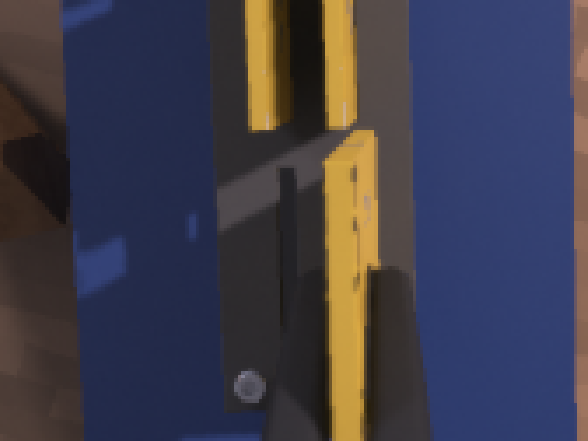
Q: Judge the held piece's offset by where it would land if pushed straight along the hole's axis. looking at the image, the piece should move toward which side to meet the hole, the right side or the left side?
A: the left side

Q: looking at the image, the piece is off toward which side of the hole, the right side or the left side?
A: the right side

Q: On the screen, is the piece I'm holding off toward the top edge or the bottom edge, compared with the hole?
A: top
